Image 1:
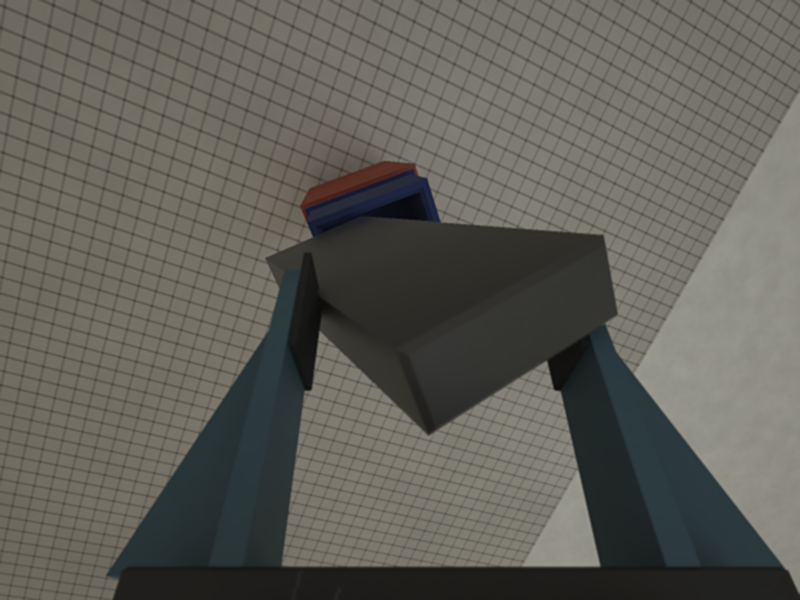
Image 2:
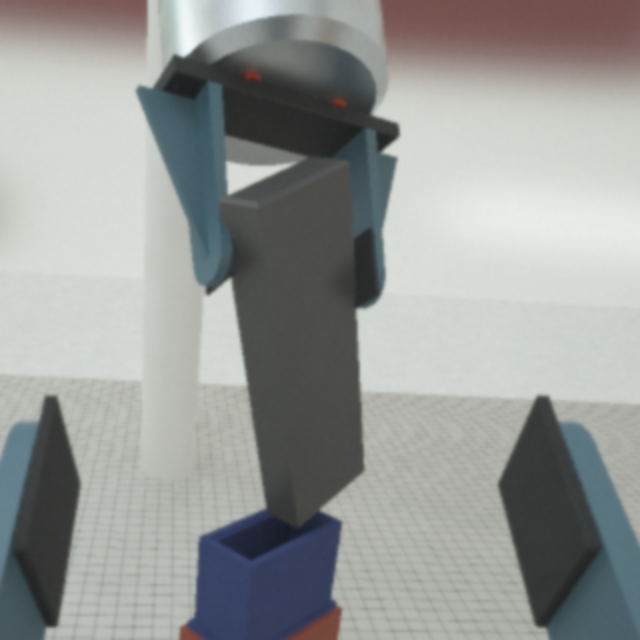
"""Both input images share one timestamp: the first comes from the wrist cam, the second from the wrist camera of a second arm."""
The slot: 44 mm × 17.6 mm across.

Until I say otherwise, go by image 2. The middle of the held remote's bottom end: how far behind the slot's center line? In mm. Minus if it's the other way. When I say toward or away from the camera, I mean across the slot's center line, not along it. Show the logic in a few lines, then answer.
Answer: Tip at (316, 494), slot at (273, 528)
Gap along the axis ≈ 7.2 mm
Pushed straight in, it lands at (314, 509)
Its miss has a component of 23.7 px away from the viewer
Scale that way ≈ 1.19 px/mm
Offset = 23.7 / 1.19 = 19.9 mm
Final answer: 19.9
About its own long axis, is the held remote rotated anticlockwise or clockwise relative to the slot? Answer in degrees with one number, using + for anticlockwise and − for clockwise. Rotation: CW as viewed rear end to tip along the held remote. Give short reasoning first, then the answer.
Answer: Across its tip, its midline runs from (303, 488) to (330, 500)
Matched to the slot, that would run from (303, 488) to (330, 500)
So it's rolled about 0°
Final answer: 0
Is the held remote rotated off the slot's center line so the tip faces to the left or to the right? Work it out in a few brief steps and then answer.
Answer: Tip at (316, 494)
50 mm back along its center line: (306, 386)
If it were straight, that would be at (332, 374)
The difference has a component of 25.0 px to the left
At about 2.74 px/mm, that's 25.0 / 2.74 = 9.1 mm
Its rear end leans asin(9.1 / 50) = 10° that way, so its tip points to the right
Final answer: right
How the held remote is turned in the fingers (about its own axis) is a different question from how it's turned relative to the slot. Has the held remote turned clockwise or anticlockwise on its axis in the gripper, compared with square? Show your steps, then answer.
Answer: Across its tip, its midline runs from (303, 488) to (330, 500)
Square in the fingers, that would run from (308, 485) to (325, 502)
So it's rolled about 21° anticlockwise
Final answer: anticlockwise
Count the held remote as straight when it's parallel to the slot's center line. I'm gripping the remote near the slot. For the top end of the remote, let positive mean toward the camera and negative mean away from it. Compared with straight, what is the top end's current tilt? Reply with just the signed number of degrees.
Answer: 13
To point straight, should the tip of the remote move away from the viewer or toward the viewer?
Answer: toward
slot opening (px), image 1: (378, 230)
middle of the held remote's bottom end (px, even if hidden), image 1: (321, 254)
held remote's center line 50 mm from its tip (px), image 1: (365, 271)
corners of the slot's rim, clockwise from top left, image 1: (321, 229), (420, 192), (432, 231), (337, 267)
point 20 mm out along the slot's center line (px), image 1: (383, 238)
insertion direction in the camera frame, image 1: [-0.15, -0.31, 0.94]
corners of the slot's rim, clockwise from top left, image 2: (216, 537), (293, 503), (326, 520), (250, 557)
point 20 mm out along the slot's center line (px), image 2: (278, 481)
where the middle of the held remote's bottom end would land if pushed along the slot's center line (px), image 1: (322, 250)
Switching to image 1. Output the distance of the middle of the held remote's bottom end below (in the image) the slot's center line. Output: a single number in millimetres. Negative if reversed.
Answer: 8.0
